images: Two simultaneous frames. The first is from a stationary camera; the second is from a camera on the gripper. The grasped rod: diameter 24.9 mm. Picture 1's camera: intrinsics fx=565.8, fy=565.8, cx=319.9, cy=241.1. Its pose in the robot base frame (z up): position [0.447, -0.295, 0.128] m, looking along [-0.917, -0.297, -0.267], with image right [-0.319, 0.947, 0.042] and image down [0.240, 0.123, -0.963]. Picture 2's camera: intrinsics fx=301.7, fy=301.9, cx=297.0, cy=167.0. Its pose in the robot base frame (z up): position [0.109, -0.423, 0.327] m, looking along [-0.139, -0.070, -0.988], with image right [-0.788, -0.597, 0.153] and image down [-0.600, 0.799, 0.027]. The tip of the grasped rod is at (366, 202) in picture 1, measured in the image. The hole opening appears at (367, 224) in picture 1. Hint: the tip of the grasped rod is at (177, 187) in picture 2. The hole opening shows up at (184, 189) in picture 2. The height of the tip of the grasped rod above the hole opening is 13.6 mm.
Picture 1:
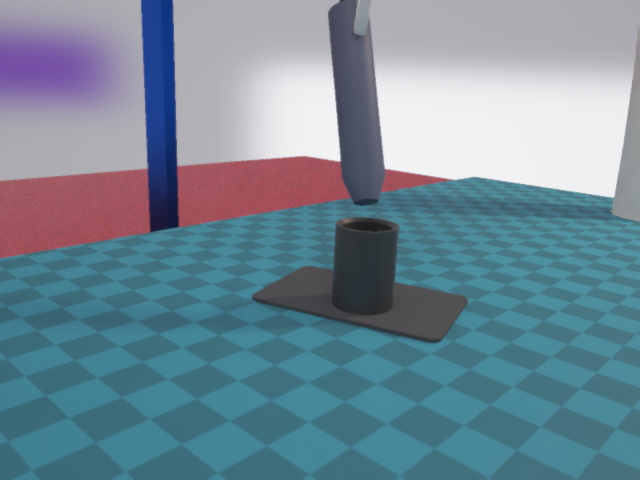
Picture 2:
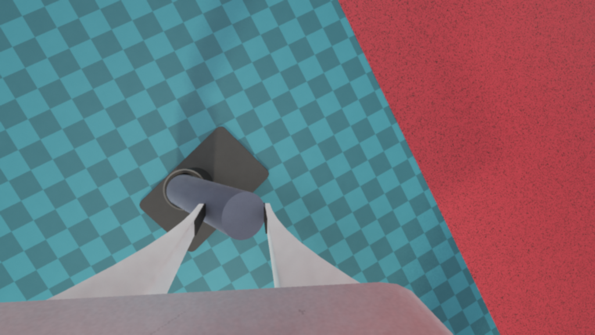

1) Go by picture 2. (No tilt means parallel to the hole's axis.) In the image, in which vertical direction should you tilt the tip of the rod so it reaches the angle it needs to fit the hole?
Down
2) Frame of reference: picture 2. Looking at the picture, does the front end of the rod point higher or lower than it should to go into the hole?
higher
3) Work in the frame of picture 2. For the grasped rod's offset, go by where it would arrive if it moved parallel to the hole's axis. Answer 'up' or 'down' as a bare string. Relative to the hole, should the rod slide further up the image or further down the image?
down
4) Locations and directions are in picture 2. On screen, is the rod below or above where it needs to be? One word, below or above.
above
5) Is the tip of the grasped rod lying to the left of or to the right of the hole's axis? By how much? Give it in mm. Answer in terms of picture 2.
Left, 3 mm
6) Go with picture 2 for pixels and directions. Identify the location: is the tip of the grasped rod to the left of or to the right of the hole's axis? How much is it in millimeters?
Left, 3 mm
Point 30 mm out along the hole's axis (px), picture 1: (370, 172)
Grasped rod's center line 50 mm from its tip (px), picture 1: (358, 119)
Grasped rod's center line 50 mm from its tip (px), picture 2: (198, 196)
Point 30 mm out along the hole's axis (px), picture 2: (176, 193)
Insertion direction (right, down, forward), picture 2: [-0.15, -0.03, 0.99]
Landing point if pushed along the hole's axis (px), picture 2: (181, 186)
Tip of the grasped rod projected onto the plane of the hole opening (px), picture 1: (364, 225)
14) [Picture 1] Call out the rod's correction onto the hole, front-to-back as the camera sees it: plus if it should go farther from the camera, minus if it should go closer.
+4 mm
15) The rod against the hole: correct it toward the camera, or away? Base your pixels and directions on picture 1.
away
